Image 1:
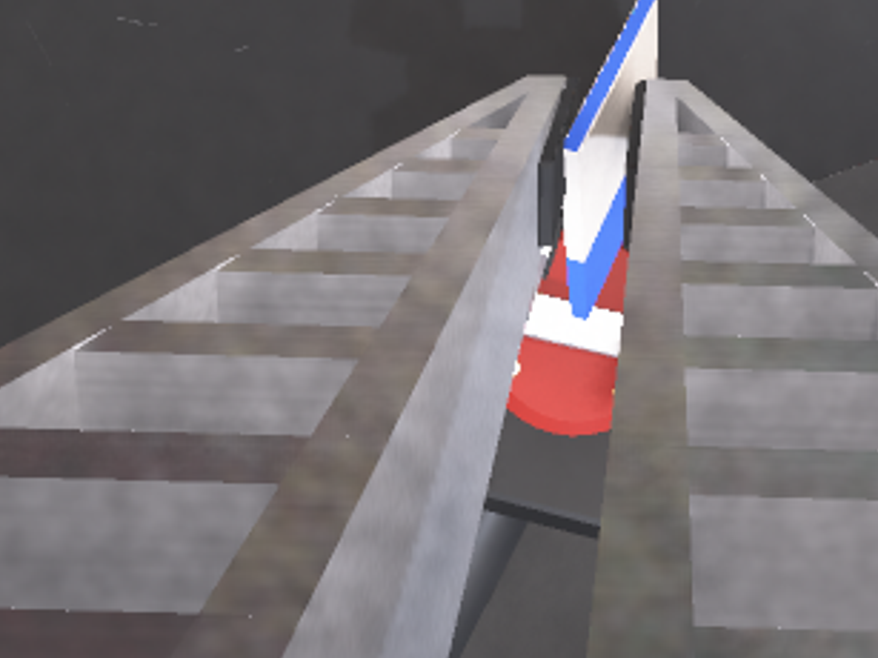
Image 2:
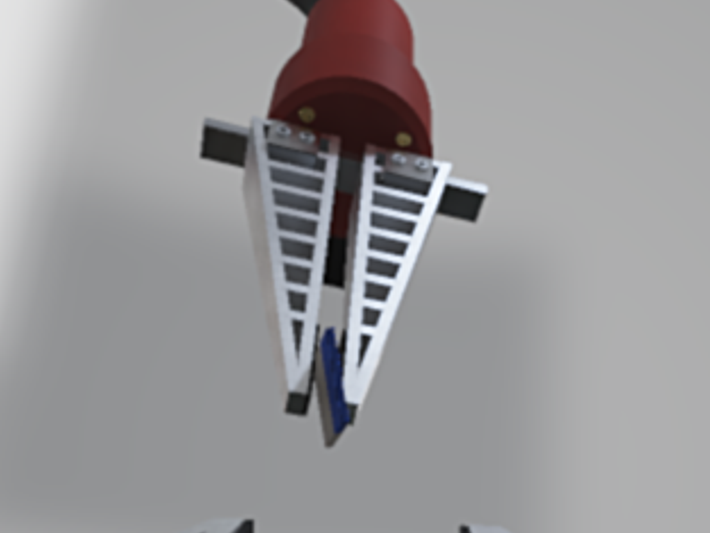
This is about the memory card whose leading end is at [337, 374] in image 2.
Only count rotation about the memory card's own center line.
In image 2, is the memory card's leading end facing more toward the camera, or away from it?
toward

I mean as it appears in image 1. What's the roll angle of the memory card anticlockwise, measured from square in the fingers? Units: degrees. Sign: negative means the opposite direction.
-18
